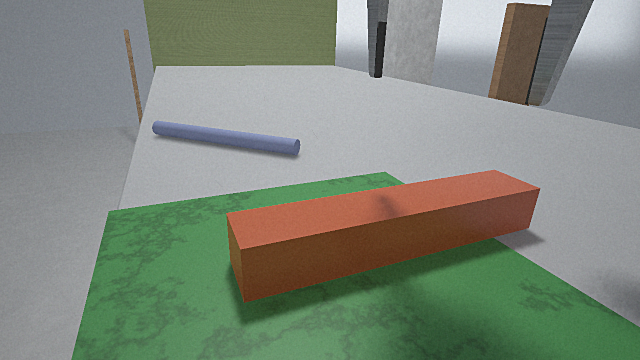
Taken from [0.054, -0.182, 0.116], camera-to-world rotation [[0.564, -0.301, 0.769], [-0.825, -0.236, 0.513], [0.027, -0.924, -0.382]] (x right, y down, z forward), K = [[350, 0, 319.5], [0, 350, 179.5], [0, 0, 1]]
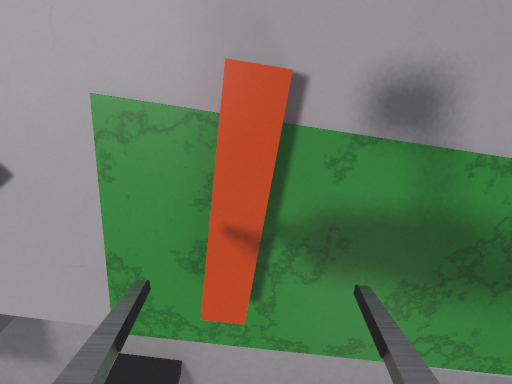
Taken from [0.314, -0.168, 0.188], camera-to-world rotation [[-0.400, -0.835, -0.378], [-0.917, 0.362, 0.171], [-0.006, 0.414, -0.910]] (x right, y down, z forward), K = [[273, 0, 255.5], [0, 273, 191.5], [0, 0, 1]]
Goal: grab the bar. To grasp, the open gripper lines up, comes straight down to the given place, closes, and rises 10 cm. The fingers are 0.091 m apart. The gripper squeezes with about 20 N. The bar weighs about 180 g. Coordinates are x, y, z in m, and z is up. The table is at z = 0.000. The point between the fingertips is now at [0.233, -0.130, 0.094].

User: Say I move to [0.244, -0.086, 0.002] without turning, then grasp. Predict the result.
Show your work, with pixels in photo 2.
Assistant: Open fingertips: [136, 204] and [255, 207]
Their height above the table: 0.002 m
Way in: a finger hits the bar at [256, 222].
Answer: A finger hits the bar on the way in.
